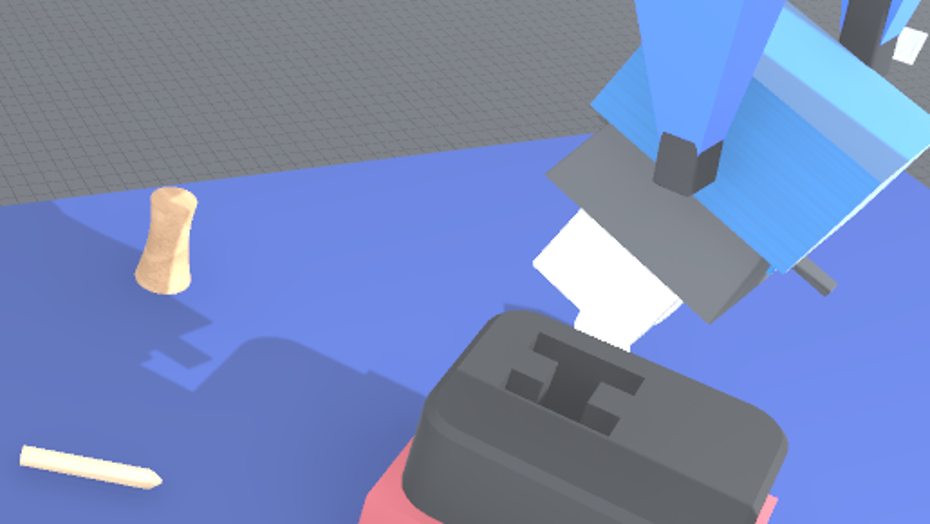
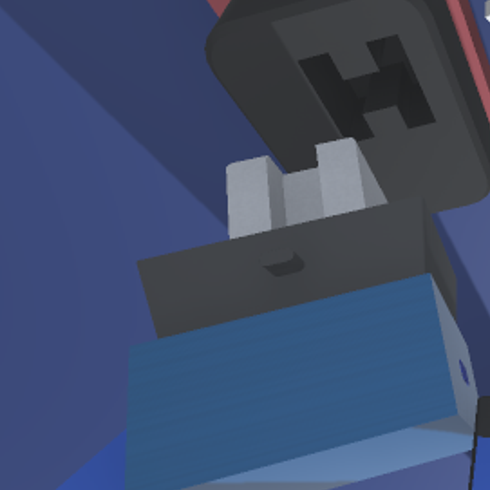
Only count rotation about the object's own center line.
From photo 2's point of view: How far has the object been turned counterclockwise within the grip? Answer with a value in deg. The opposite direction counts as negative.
4
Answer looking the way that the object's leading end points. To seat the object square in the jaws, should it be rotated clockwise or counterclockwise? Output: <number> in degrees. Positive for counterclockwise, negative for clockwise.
-4
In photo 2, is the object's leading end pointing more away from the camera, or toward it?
Away
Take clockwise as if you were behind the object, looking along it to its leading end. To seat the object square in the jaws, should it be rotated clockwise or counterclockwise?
Clockwise
